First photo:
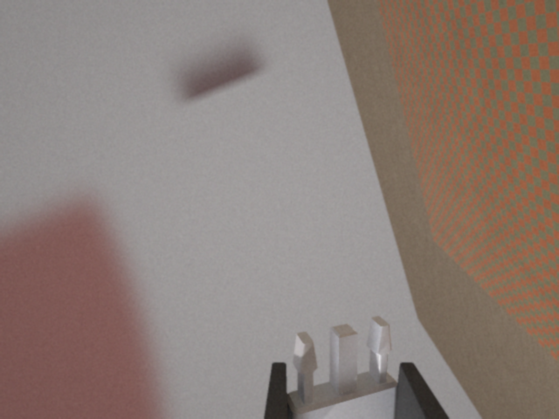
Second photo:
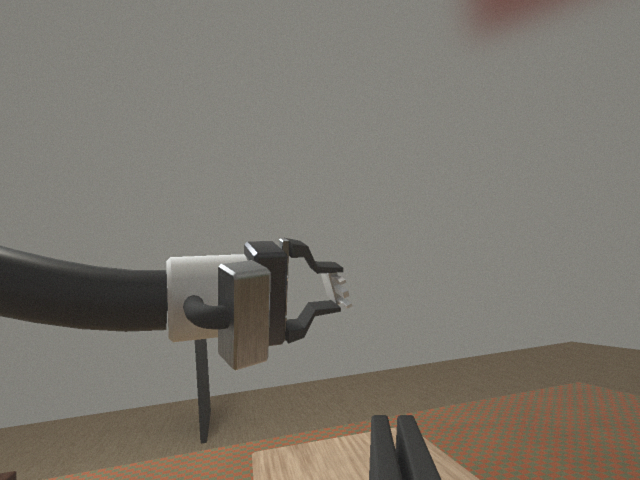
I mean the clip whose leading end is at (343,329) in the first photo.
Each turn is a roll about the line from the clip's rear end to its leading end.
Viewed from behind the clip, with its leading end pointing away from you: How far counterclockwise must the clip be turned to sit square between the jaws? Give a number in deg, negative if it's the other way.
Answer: 18.5
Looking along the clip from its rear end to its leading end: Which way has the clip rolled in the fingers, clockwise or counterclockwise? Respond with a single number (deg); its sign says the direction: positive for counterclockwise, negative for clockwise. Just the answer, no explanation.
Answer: -18.5
